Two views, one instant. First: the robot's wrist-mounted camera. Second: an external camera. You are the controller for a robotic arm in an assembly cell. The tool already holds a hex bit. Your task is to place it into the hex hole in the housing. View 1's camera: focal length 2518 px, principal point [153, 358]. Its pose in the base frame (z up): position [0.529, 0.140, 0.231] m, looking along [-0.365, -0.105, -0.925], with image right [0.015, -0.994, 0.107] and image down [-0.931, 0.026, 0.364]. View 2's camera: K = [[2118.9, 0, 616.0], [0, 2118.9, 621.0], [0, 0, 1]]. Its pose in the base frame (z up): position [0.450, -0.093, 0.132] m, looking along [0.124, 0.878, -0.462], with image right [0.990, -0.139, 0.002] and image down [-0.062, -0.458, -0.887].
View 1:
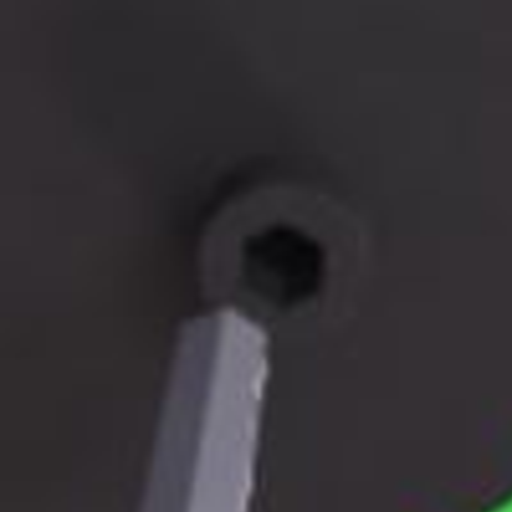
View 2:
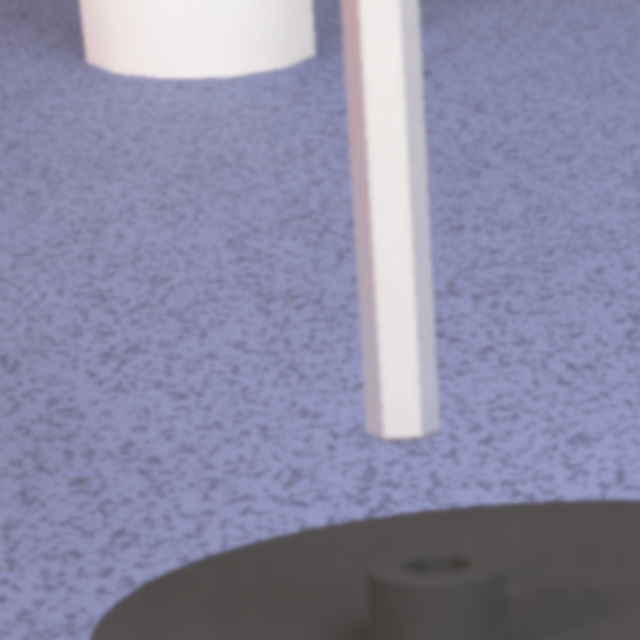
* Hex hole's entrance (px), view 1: [280, 267]
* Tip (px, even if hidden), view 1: [223, 349]
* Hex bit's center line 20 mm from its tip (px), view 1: [205, 449]
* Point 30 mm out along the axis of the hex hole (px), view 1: [262, 402]
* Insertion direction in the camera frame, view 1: [0.09, -0.36, 0.93]
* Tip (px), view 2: [403, 435]
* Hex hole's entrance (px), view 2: [436, 562]
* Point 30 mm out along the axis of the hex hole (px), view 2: [422, 273]
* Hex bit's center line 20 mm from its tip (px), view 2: [392, 242]
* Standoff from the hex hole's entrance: 12.9 mm
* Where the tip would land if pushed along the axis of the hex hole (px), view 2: [409, 555]
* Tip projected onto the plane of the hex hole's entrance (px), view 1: [232, 294]
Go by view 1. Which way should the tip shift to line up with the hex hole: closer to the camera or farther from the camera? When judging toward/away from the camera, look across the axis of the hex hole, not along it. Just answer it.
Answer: Closer
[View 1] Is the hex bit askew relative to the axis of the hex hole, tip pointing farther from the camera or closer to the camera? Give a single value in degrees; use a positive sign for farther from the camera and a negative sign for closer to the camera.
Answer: 0
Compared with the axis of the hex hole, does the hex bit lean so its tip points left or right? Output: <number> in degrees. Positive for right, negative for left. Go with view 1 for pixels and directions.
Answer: 0
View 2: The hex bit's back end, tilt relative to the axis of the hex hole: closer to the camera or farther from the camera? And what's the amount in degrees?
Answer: 0°
